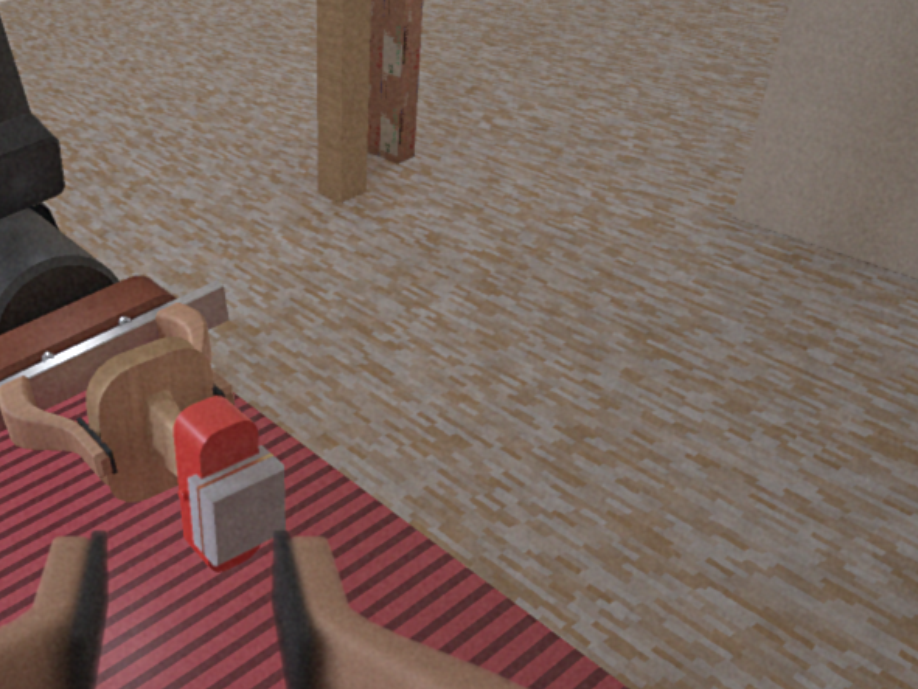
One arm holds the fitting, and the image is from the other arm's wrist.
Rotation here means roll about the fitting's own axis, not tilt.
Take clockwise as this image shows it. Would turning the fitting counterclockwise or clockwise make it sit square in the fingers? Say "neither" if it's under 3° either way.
Counterclockwise
